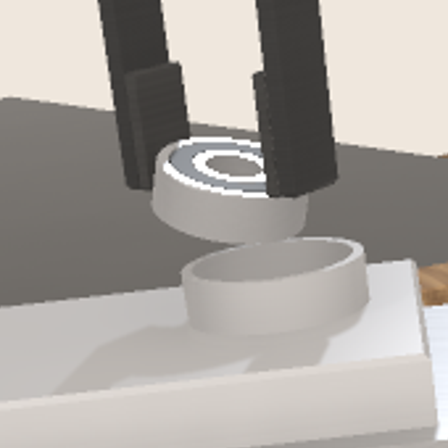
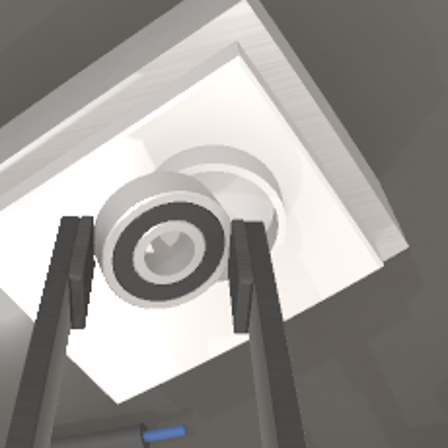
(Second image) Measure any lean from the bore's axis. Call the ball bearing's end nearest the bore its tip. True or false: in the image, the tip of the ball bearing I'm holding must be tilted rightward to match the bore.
True
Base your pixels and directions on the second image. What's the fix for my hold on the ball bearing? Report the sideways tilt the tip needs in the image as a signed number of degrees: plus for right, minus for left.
19.0°
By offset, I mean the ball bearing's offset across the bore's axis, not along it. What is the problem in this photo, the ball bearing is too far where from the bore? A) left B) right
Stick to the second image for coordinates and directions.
A
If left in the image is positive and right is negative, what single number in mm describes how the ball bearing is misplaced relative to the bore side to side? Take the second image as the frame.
+10 mm
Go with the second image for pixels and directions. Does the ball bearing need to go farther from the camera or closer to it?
Farther from the camera, by 3 mm.
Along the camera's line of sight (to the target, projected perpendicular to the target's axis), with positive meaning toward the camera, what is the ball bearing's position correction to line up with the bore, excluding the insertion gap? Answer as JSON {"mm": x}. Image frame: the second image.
{"mm": -3}
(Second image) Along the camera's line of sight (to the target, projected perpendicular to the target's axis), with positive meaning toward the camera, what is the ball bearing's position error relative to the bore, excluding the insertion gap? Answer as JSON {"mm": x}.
{"mm": 3}
